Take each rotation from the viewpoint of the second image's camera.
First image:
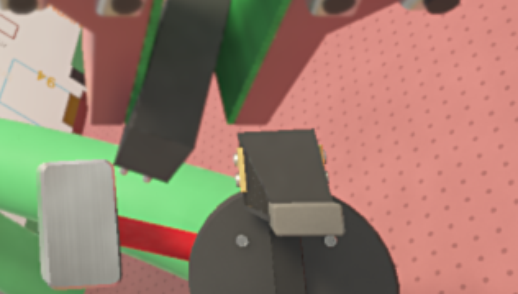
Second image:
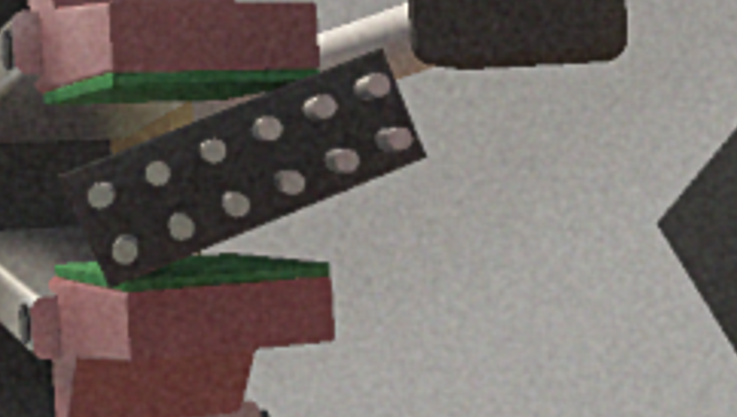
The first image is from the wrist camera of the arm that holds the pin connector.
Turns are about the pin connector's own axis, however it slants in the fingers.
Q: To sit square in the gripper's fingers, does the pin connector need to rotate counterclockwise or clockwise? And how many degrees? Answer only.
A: 20 degrees clockwise
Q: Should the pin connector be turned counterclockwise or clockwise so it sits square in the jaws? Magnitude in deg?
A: 20 degrees clockwise
